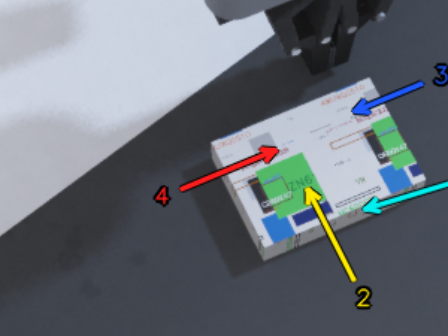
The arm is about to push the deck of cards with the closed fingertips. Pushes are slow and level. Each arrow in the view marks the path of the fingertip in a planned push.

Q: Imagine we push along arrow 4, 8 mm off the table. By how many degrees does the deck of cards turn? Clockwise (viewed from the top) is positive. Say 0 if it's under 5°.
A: 11
